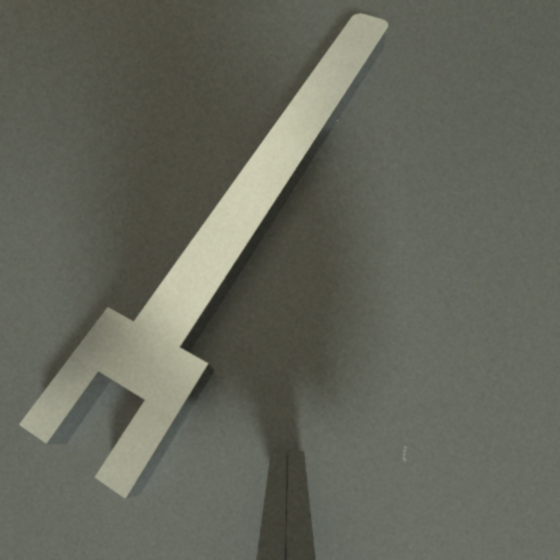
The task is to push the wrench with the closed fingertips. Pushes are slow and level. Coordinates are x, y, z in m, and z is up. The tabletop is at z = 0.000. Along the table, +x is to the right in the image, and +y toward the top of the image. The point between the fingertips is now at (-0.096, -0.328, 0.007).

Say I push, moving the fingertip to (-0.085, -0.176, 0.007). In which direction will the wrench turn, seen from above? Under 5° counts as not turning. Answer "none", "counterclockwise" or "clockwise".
counterclockwise
